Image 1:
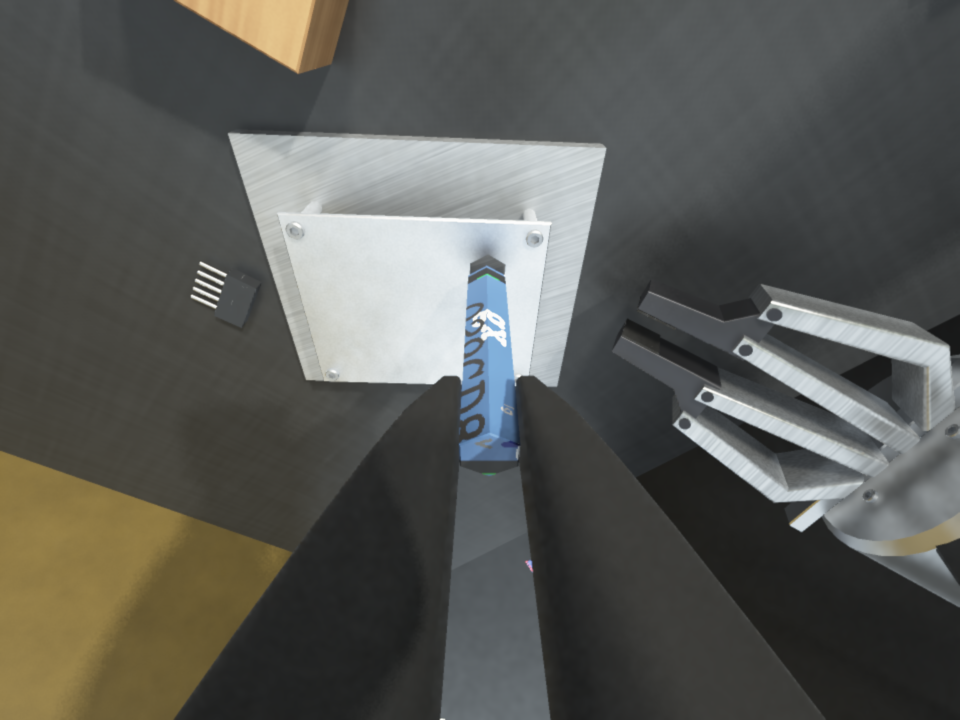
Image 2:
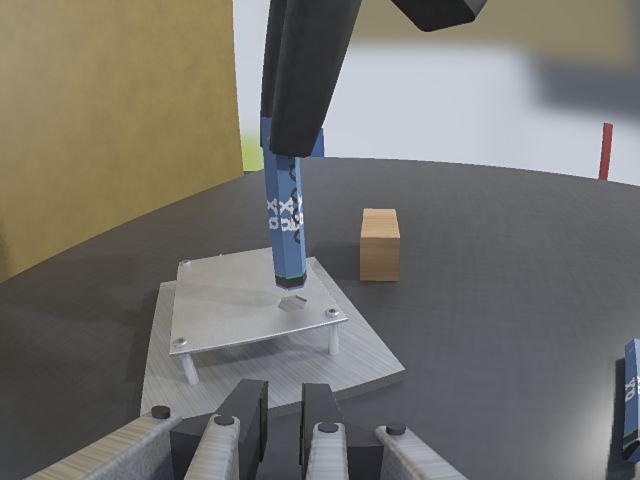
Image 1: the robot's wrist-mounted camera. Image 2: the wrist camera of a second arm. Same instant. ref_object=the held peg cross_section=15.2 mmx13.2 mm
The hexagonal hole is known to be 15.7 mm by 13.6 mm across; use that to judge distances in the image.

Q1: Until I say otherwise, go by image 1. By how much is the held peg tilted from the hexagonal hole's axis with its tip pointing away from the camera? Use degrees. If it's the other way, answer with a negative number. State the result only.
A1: 0.0

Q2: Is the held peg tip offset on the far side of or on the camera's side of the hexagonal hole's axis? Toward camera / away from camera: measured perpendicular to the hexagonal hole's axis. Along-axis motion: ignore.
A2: Camera's side

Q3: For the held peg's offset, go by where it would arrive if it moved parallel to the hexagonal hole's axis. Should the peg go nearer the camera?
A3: No
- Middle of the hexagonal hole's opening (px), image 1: (487, 273)
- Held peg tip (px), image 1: (486, 284)
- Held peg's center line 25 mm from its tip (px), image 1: (487, 324)
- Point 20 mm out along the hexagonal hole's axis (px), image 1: (487, 301)
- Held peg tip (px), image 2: (291, 283)
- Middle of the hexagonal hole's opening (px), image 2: (291, 303)
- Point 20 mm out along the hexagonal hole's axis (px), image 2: (287, 266)
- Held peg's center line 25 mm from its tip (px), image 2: (287, 233)
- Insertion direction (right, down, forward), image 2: [0.05, 0.93, 0.37]
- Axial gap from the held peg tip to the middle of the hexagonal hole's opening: 10.7 mm
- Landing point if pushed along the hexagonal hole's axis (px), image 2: (293, 302)
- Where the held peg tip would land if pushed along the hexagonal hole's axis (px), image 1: (486, 270)
